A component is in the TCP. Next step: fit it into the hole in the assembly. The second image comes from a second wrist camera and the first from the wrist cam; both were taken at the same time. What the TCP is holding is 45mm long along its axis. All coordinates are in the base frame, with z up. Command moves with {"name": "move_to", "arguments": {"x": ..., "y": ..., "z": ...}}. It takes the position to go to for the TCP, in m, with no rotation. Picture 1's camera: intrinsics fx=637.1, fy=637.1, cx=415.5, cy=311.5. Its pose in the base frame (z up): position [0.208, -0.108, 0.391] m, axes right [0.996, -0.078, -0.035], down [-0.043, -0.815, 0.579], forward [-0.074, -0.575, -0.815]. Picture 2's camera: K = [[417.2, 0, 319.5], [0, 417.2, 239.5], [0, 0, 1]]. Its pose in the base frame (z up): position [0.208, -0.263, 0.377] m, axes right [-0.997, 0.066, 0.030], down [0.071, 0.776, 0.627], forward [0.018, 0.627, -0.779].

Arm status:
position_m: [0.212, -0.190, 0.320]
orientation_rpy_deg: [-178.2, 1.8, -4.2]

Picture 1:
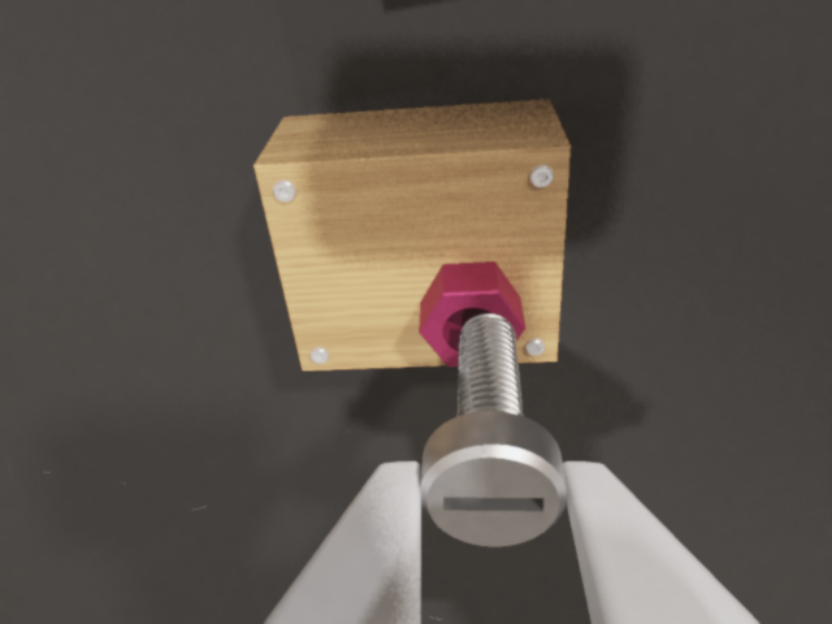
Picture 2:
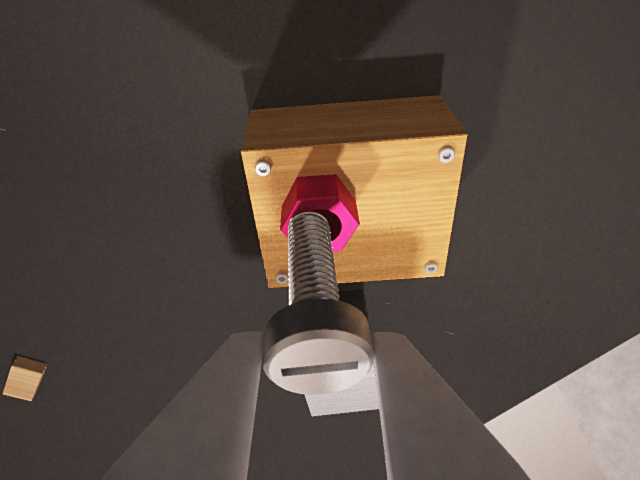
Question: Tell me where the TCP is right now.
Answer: [0.212, -0.190, 0.320]

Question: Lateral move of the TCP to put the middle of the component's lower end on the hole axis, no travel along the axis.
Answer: {"name": "move_to", "arguments": {"x": 0.209, "y": -0.189, "z": 0.320}}
